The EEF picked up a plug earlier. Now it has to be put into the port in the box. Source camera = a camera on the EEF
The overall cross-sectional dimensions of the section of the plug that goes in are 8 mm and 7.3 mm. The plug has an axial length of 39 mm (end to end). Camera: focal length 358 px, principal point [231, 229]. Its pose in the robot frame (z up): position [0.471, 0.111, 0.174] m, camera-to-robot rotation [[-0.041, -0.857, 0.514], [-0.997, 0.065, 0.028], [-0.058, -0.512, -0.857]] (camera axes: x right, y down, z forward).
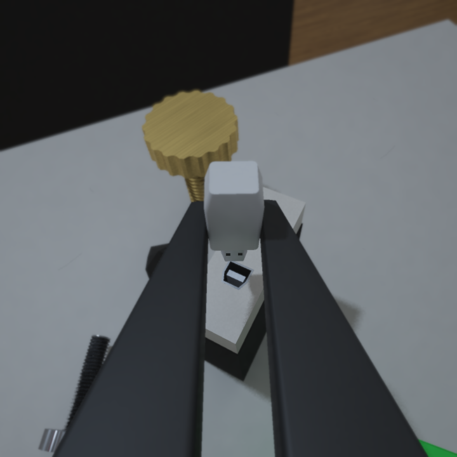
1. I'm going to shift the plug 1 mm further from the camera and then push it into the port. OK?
Not yet. That move goes the wrong way. Tilt the plug's top 2.5° to the left and 4.5° further from the camera, pivoting on its leading end. Twist it 28.3° clockwise, as seen from its top. Shift the plug 1 mm nearer to the camera. Then push it straight in.
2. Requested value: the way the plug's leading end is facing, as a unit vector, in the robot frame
[0.08, 0.05, -1.00]
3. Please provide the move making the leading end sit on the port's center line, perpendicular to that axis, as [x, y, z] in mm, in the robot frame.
[-0.9, 0.3, 0.0]
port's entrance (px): [235, 275]
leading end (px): [234, 250]
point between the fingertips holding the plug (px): [233, 206]
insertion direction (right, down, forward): [0.06, 0.51, 0.86]
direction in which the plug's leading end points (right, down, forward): [0.01, 0.45, 0.89]
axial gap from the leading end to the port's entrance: 17 mm
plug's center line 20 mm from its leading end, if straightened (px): [230, 215]
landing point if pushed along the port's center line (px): [236, 272]
